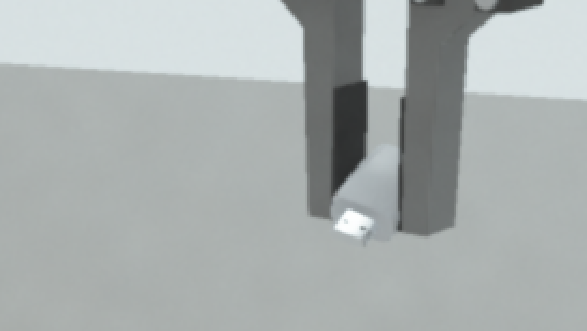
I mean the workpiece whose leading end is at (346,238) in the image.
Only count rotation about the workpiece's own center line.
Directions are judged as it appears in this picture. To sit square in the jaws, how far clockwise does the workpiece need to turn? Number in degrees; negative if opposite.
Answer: -19
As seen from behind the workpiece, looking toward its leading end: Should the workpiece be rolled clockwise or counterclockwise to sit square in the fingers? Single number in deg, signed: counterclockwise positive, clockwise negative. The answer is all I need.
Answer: -19
